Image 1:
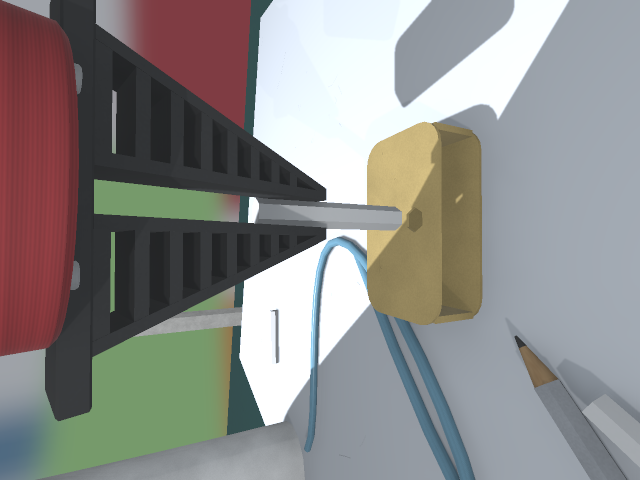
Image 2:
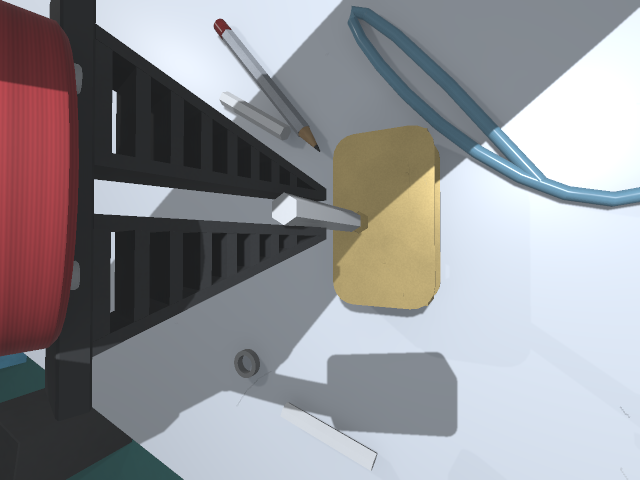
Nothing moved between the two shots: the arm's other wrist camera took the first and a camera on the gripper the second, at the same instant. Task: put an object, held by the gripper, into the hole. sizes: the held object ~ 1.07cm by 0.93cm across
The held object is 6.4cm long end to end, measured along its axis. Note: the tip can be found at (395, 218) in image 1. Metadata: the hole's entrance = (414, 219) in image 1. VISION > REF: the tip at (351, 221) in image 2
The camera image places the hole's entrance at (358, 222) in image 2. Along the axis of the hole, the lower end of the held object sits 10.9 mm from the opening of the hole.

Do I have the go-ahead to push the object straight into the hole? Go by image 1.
Yes. It's lined up and straight, so guide it straight in.
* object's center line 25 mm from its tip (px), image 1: (347, 216)
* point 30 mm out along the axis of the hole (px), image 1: (359, 217)
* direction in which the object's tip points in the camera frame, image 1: [0.90, 0.01, 0.44]
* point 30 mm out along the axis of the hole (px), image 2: (336, 218)
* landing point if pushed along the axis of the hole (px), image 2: (358, 222)
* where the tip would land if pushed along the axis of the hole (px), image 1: (414, 219)
